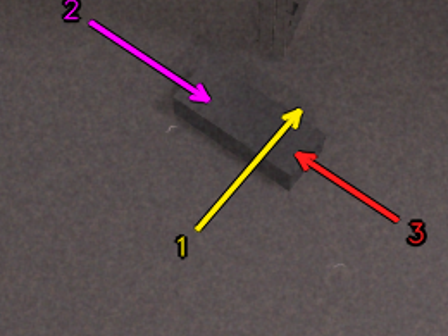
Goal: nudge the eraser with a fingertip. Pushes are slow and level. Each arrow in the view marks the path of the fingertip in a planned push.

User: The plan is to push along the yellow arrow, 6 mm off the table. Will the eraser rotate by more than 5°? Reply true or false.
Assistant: true
